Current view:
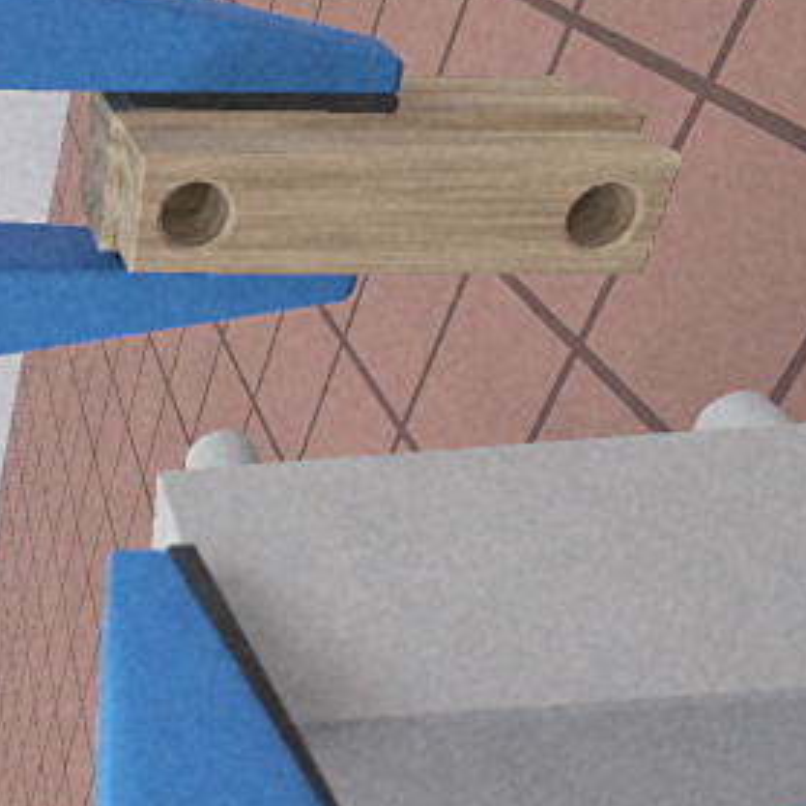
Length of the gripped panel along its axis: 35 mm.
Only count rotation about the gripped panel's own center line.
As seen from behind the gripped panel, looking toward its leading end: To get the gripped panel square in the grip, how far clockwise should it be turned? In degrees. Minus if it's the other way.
4
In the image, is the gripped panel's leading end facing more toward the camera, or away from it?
away
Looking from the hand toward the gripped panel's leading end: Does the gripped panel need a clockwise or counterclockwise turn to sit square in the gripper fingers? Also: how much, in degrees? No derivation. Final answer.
clockwise, 4°
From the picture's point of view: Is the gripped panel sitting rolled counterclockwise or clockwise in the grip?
counterclockwise
